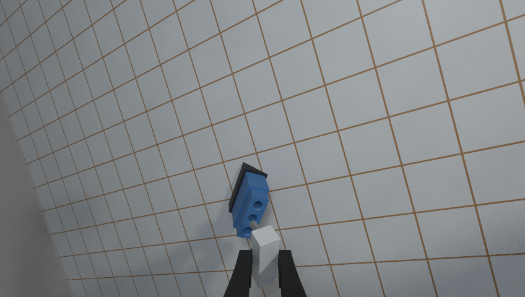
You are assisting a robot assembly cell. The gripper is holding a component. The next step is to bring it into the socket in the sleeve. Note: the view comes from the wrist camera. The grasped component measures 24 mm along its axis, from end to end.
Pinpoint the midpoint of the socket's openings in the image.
(252, 218)
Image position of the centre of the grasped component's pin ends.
(252, 236)
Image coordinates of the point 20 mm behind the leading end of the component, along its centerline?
(265, 259)
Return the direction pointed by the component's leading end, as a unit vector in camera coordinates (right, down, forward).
[-0.45, -0.41, 0.79]
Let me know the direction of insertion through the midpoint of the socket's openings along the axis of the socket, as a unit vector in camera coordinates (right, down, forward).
[-0.16, -0.37, 0.92]
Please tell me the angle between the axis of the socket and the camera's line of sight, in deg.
37.3°
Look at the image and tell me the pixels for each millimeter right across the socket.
1.3
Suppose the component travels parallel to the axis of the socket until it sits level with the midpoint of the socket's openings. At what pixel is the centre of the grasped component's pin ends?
(249, 216)
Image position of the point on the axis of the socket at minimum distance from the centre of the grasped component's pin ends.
(256, 239)
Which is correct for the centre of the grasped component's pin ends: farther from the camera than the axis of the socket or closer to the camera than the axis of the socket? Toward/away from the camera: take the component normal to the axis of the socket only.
Closer
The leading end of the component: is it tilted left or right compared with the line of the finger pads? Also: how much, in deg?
Left, 26.5°
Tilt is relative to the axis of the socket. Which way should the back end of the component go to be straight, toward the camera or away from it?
Toward the camera, by 7.6°.
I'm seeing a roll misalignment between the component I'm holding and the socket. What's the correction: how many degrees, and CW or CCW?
19.4° CW
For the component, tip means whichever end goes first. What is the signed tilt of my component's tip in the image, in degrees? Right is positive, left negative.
-16.6°
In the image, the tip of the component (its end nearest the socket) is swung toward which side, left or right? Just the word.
left
